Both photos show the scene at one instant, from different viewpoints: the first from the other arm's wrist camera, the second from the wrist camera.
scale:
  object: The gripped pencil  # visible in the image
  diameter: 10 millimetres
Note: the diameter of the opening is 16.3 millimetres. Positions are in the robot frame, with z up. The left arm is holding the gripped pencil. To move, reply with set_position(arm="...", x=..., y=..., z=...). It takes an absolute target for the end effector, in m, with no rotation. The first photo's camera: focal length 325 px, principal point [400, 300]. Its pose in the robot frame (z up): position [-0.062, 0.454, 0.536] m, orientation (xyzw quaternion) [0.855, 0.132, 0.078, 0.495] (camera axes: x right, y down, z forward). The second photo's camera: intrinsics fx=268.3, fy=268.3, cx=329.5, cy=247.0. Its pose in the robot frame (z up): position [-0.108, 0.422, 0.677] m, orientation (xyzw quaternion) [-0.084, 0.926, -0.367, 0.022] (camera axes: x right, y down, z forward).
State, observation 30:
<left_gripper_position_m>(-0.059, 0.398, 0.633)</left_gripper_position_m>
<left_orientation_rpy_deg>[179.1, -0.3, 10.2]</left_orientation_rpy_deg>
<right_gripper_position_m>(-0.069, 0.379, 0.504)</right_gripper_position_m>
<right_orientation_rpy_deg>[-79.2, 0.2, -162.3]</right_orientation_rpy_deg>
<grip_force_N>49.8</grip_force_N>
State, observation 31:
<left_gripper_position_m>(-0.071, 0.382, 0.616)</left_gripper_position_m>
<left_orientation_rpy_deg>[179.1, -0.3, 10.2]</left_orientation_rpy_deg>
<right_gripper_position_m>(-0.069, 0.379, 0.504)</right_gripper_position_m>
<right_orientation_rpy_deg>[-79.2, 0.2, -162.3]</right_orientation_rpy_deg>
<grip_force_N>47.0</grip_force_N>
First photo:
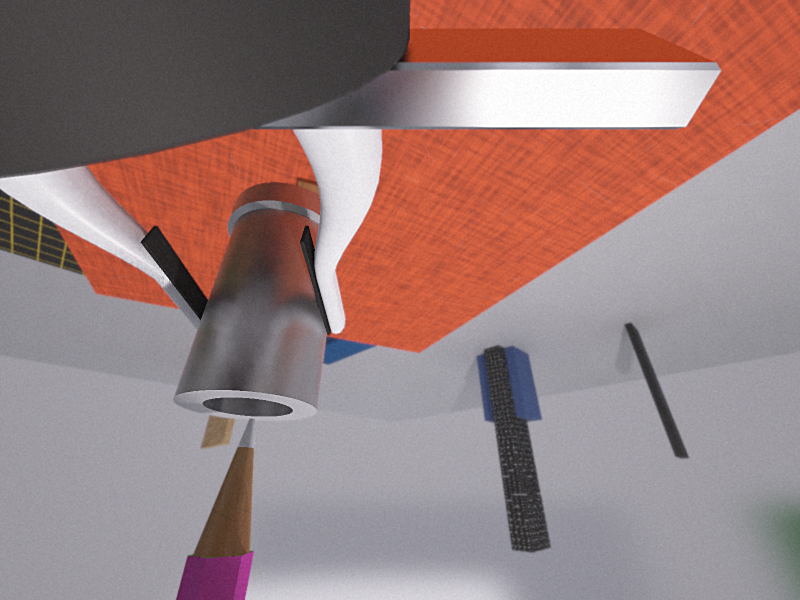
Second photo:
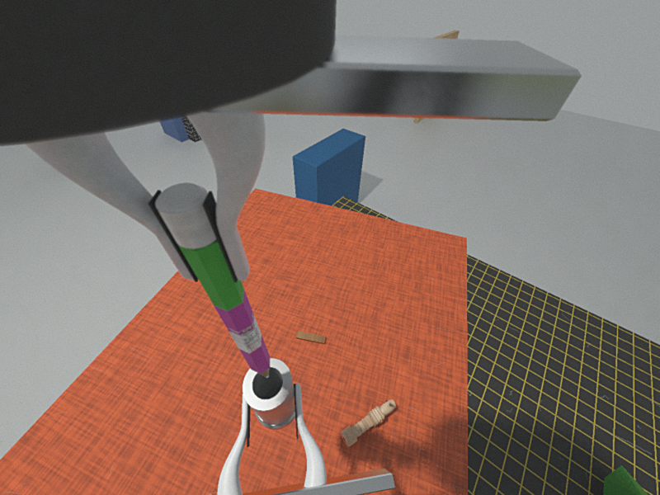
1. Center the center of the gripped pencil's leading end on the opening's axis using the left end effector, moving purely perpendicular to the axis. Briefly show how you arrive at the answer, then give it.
Now at (-0.071, 0.382, 0.616)
Move by (-0.001, 0.002, 0.000)
x: -0.071 - 0.001 = -0.072
y: 0.382 + 0.002 = 0.384
z: 0.616 + 0.000 = 0.616
Answer: set_position(arm="left", x=-0.072, y=0.384, z=0.616)

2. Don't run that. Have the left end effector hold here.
set_position(arm="left", x=-0.071, y=0.382, z=0.616)
